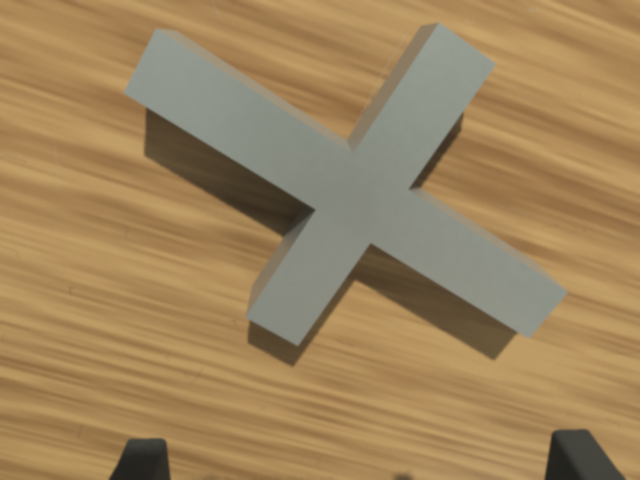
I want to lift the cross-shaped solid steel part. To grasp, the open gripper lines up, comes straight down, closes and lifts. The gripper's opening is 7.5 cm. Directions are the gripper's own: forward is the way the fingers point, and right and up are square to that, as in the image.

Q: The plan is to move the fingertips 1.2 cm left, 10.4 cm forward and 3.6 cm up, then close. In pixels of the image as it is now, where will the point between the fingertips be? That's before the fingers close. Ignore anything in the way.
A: (300, 180)

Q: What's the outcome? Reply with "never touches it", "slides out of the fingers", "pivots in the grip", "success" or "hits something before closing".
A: hits something before closing
